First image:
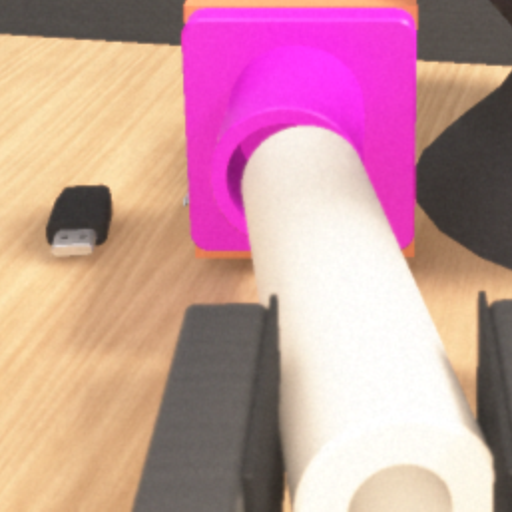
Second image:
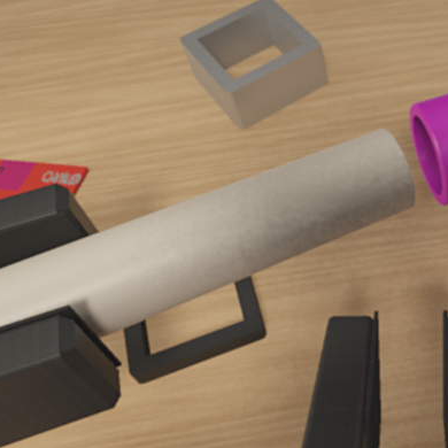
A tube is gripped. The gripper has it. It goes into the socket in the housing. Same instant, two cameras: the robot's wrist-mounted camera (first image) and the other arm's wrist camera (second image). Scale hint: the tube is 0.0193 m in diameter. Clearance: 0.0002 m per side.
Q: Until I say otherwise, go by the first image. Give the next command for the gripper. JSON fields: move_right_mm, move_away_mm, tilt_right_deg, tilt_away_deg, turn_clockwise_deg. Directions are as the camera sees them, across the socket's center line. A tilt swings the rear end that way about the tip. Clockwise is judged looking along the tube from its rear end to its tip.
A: {"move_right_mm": -2.9, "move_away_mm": 3.5, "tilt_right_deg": -8, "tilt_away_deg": 6, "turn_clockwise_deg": 0}
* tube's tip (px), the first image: (304, 185)
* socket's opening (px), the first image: (286, 179)
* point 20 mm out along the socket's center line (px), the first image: (277, 235)
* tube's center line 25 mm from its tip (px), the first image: (322, 248)
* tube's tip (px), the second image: (395, 168)
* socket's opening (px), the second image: (427, 155)
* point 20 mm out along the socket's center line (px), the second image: (346, 180)
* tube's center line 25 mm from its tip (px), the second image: (292, 209)
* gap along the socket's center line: 9.0 mm
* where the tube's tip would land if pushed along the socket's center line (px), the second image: (431, 157)
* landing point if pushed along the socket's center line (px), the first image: (306, 162)

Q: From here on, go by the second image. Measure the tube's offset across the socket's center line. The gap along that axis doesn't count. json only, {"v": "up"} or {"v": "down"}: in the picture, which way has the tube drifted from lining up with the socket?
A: {"v": "down"}
